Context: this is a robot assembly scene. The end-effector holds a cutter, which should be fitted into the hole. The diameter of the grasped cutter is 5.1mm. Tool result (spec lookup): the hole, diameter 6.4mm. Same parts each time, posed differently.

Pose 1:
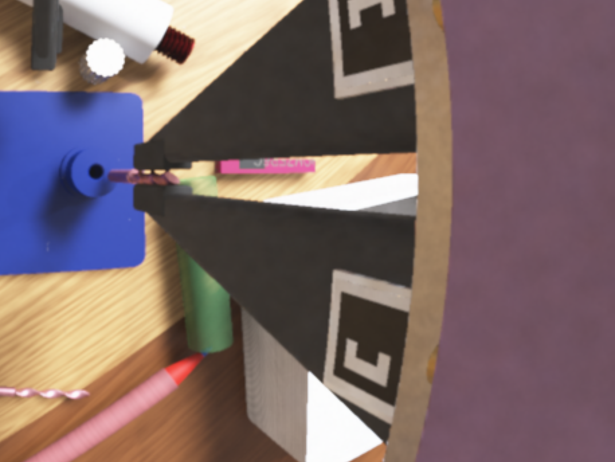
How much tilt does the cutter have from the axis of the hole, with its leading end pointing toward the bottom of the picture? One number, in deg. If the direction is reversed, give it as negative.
0.0
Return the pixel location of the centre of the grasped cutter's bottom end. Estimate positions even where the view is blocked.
(113, 176)

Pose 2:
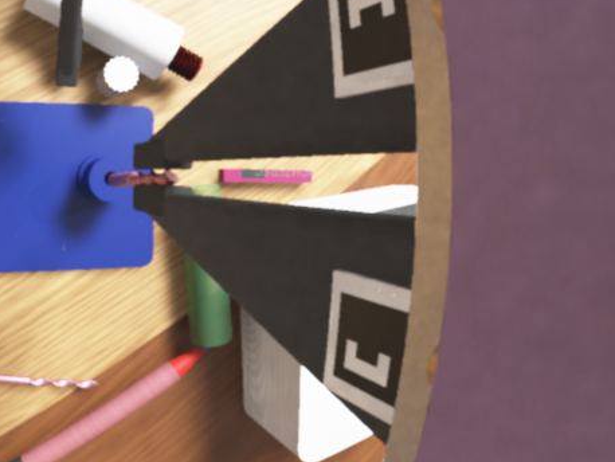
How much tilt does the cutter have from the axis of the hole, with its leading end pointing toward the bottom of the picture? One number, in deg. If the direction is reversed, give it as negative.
1.9
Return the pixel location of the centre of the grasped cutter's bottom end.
(113, 180)

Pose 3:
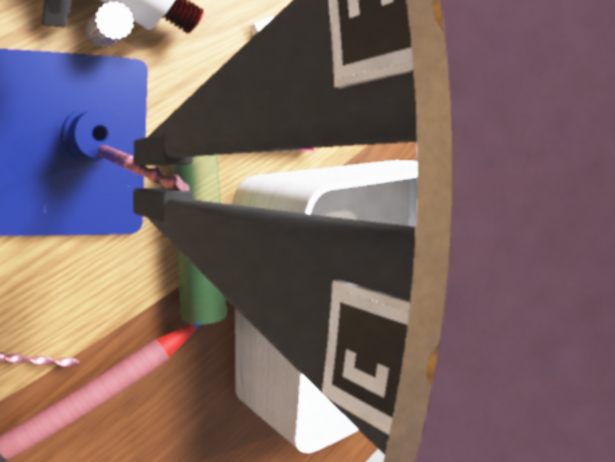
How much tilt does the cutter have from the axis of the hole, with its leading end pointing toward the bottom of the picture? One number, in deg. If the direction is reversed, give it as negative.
-8.3
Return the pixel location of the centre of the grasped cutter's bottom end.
(102, 150)

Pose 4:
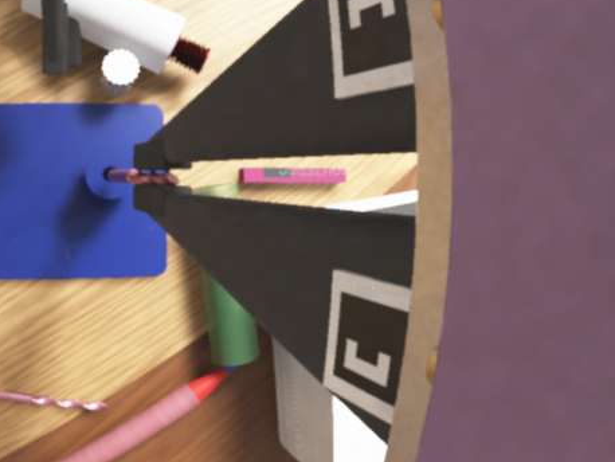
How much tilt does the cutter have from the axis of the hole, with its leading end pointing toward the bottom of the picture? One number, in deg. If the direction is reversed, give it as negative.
-6.3
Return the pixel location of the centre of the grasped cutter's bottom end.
(113, 176)
